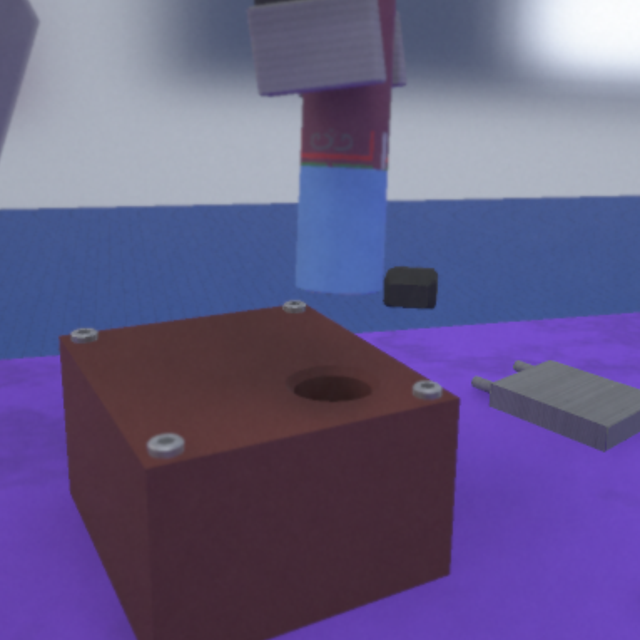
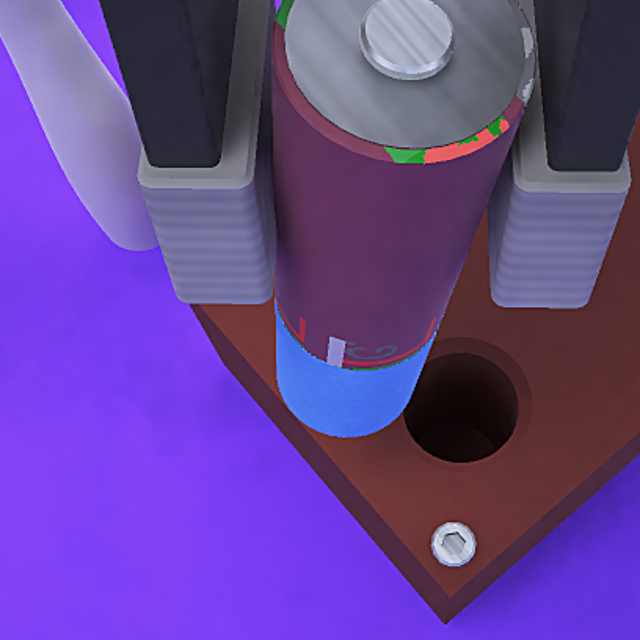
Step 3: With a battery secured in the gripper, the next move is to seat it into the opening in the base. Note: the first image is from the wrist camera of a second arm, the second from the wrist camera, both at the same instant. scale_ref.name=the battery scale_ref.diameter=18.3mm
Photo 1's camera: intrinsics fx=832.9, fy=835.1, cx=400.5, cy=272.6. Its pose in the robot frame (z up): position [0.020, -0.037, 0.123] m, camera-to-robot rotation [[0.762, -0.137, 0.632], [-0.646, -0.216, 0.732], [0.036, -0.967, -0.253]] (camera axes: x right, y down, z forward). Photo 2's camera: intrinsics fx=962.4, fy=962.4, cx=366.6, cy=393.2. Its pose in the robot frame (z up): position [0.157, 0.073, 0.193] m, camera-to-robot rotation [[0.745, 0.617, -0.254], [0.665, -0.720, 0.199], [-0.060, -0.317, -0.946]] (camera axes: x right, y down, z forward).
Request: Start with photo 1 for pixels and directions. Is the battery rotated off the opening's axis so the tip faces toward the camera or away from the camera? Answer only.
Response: Toward

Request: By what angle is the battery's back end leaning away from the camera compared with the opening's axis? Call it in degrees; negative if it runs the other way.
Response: 8

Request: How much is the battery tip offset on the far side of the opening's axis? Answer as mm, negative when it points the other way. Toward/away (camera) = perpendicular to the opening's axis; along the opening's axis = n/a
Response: -16.6

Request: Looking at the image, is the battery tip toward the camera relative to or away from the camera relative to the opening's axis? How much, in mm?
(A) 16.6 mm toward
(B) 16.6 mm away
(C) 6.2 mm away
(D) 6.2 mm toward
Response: A

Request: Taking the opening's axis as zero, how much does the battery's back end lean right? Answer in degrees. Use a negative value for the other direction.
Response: 1

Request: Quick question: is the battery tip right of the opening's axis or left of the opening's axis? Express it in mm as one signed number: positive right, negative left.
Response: 0.9

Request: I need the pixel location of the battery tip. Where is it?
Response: [338, 288]

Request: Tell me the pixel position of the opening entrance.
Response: [333, 382]

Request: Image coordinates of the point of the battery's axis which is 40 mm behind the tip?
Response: [347, 95]

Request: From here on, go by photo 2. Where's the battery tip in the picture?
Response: [346, 371]

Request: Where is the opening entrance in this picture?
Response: [460, 402]

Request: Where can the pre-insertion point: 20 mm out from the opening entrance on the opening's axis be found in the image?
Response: [465, 358]

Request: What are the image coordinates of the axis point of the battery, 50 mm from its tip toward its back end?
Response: [384, 164]

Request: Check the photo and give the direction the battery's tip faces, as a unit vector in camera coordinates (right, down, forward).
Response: [-0.08, 0.32, 0.94]

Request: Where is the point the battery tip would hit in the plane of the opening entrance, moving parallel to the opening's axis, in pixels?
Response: [360, 430]

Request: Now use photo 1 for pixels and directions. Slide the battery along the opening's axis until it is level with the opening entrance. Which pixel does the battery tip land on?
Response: [336, 411]
